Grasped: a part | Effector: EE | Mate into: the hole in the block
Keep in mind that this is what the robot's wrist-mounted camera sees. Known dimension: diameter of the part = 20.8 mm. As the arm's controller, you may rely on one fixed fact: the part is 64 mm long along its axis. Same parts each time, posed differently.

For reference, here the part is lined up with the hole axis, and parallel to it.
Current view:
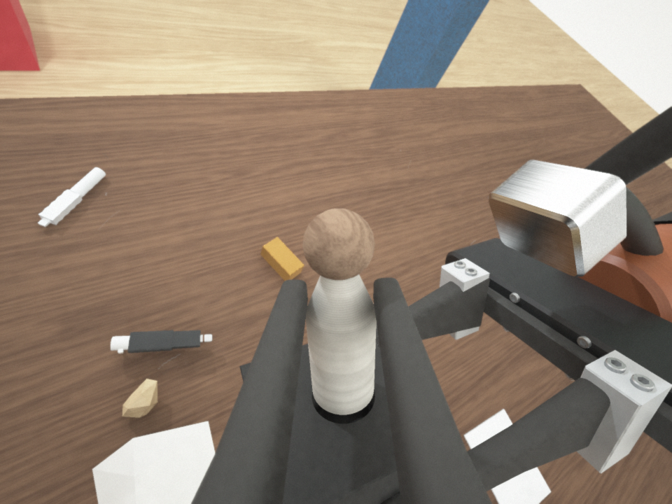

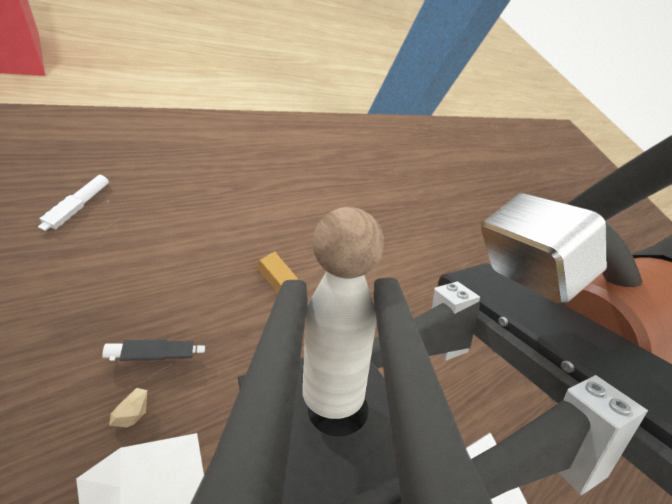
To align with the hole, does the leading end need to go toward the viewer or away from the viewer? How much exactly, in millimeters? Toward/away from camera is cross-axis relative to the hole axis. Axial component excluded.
3 mm away
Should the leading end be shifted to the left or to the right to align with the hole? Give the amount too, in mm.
2 mm right
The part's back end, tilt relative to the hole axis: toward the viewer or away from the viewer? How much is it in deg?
0°

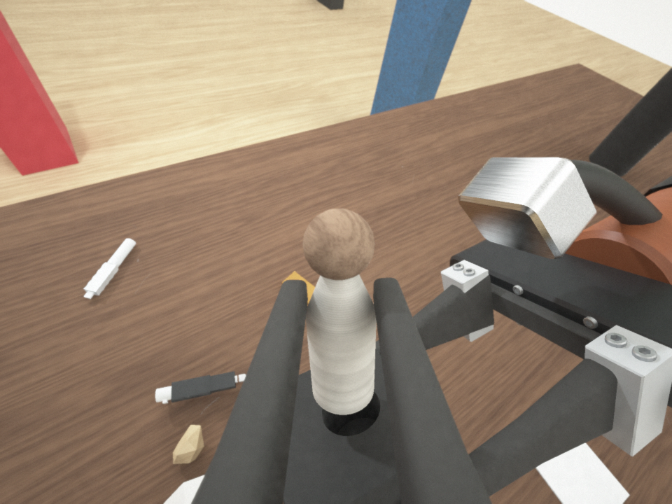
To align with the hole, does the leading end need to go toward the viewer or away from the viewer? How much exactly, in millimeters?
3 mm away
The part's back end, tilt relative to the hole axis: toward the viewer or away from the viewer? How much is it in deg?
7° toward

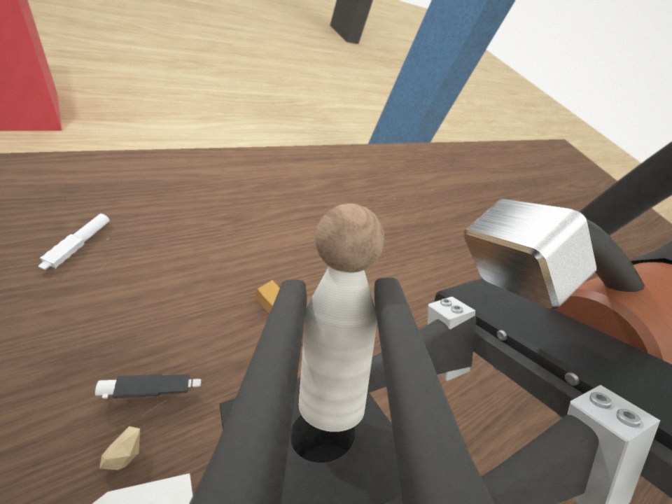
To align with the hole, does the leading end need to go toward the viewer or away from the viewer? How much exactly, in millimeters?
2 mm away
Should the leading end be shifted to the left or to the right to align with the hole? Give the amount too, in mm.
3 mm left
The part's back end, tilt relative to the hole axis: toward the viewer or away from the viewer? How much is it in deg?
3° away

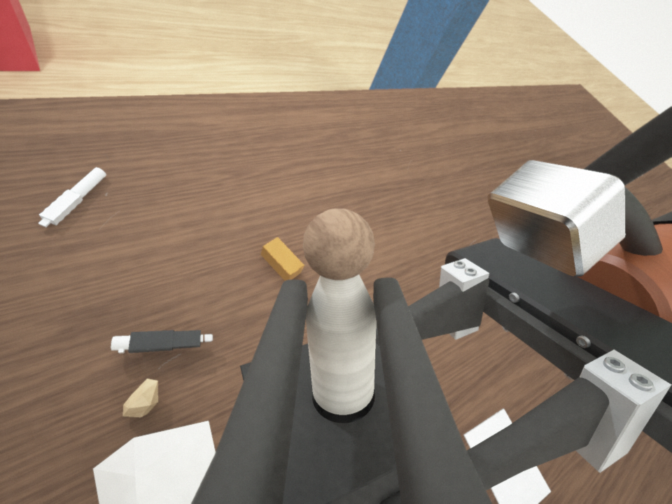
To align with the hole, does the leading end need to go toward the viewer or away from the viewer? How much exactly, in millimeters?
0 mm
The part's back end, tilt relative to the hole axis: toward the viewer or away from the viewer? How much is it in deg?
0°

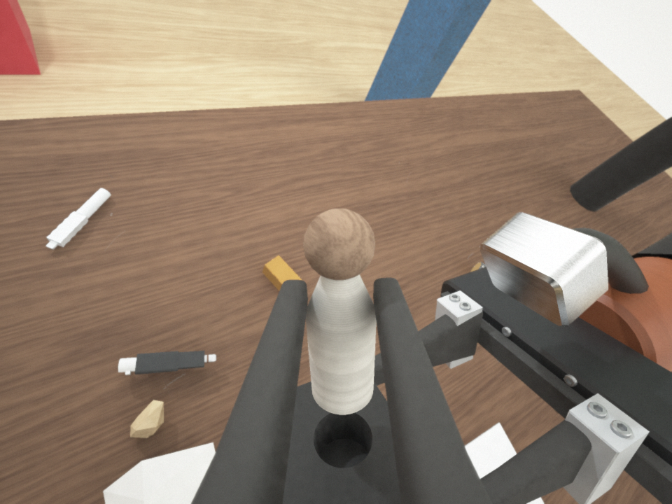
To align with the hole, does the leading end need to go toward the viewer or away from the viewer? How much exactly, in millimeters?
2 mm toward
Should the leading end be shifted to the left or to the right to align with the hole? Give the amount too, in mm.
0 mm
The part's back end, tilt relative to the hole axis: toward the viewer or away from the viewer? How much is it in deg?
0°
